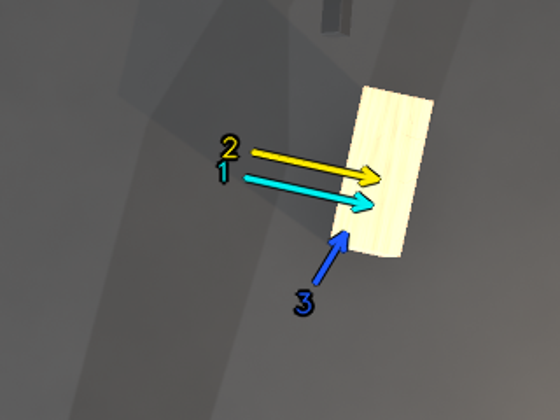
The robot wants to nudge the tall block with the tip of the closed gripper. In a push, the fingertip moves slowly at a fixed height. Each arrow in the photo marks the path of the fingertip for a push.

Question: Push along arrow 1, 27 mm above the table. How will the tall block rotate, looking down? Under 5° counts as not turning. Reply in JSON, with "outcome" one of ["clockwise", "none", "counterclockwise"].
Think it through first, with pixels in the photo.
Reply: The push goes from (246, 178) to (369, 205).
In the photo, it goes mostly right.
The center of mass is at (375, 181). Projected to the push's height, it's at (372, 186).
The push's line passes below the center of mass.
Pushing right, below the center of mass, turns it counterclockwise.
Answer: {"outcome": "counterclockwise"}
